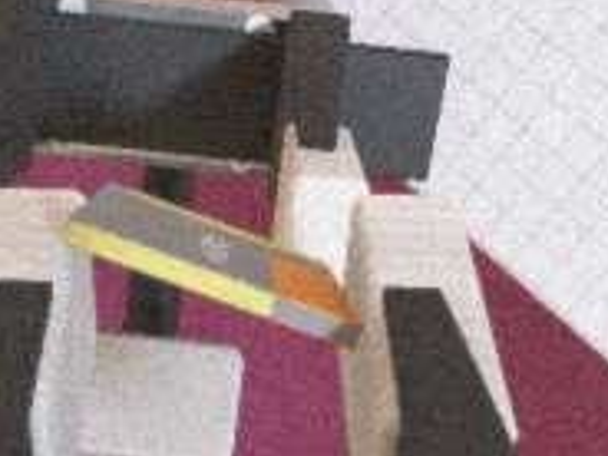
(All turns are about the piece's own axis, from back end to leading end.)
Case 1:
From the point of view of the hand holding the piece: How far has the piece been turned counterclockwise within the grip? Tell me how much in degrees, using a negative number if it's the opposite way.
-20

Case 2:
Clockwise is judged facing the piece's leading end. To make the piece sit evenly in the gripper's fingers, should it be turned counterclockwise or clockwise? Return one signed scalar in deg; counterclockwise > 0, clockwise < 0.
-20

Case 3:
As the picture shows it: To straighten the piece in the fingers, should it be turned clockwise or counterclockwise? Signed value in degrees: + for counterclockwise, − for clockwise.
20

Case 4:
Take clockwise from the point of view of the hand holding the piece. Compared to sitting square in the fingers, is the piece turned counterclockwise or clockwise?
clockwise
